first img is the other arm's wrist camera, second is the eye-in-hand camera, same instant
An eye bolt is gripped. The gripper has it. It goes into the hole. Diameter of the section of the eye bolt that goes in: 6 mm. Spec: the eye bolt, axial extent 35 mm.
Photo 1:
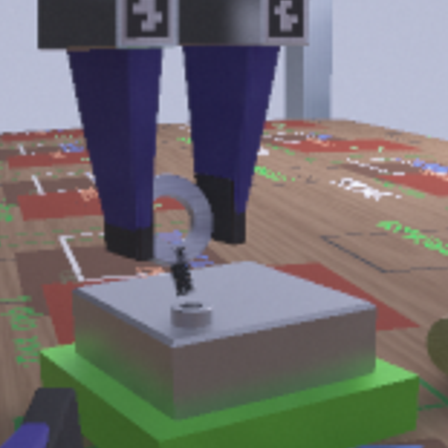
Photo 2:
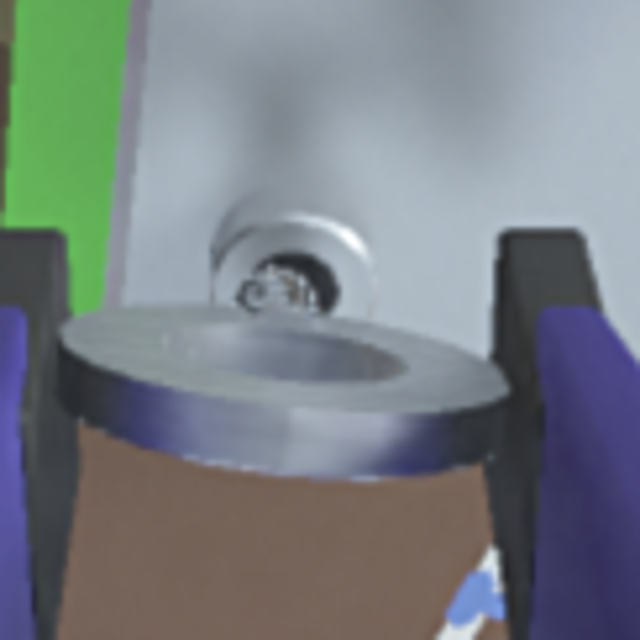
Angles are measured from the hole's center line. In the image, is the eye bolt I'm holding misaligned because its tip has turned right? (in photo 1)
Yes
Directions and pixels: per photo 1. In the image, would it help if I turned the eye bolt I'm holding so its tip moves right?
No
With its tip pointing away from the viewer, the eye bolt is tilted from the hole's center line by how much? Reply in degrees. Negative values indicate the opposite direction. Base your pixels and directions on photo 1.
-18.1
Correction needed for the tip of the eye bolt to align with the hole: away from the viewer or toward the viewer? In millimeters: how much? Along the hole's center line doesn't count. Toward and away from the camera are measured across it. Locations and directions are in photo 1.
0.3 mm away
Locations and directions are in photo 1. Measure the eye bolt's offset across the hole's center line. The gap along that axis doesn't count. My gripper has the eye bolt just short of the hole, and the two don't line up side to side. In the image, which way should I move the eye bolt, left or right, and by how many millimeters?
Right, 1.4 mm
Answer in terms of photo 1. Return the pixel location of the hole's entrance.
(191, 305)
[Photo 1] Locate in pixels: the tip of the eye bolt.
(186, 294)
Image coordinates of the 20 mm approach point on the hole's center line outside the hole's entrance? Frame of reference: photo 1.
(189, 235)
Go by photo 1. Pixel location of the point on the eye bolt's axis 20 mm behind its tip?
(170, 225)
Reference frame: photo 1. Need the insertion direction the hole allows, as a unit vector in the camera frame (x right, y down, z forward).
[0.00, 0.95, 0.30]
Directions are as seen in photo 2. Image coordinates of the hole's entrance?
(293, 291)
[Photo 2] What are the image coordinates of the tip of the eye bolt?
(274, 310)
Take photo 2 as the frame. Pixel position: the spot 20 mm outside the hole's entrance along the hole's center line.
(295, 465)
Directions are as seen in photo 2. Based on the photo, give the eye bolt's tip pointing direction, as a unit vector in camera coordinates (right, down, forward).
[-0.02, -0.09, 1.00]
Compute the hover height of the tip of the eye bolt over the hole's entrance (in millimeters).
3.4
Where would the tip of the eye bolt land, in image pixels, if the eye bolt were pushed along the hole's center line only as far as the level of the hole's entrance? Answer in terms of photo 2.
(274, 284)
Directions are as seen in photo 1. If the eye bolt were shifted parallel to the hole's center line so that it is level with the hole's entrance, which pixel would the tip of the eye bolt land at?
(186, 306)
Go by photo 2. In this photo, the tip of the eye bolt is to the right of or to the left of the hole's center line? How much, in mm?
1.3 mm left
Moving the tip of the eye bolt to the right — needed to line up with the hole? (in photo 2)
yes
